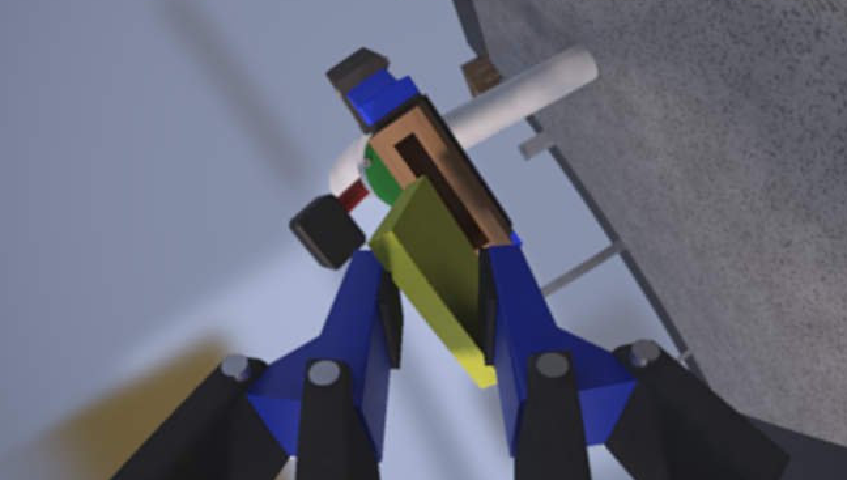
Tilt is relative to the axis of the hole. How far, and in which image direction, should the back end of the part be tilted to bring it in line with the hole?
4° to the right
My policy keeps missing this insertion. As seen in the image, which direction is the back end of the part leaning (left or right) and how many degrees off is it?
Left, 4 degrees
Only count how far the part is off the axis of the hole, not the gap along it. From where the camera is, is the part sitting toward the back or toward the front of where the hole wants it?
back
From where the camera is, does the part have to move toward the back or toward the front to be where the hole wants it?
front
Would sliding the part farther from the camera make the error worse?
Yes
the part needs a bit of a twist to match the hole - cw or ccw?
ccw
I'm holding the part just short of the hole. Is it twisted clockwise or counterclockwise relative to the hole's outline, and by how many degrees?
Clockwise, 2 degrees.
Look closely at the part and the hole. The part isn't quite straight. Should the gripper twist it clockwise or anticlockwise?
anticlockwise
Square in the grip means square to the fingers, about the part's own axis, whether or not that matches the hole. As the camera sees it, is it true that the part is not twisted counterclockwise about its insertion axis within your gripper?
No
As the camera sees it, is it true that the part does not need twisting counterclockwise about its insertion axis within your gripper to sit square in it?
Yes
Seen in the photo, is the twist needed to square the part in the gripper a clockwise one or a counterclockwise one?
It's a clockwise twist.
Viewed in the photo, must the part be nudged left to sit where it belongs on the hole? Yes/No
Yes
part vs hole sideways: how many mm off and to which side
5.6 mm, right
